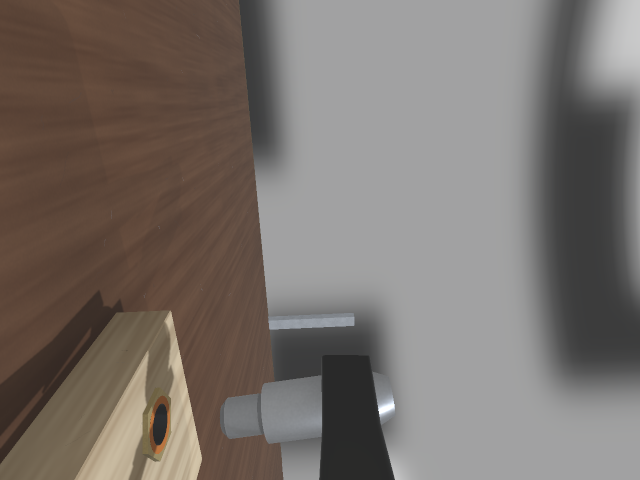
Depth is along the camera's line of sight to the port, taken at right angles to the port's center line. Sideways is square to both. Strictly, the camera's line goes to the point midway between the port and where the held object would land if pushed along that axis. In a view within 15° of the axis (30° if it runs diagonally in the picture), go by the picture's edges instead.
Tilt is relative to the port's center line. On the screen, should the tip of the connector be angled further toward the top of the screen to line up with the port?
Yes
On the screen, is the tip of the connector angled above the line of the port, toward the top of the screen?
No
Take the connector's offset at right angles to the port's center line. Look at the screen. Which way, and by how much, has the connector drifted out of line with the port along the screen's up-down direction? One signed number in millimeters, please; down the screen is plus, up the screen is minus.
-0.8 mm
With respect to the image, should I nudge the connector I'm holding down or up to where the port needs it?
down
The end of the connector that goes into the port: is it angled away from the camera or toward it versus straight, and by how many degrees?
Away from the camera, 4°
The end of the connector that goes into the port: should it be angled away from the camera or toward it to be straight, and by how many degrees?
Toward the camera, 4°
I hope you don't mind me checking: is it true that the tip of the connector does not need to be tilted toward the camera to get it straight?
No
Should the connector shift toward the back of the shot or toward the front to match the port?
Toward the back
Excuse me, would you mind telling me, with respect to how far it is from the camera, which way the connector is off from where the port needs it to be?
Too near the camera
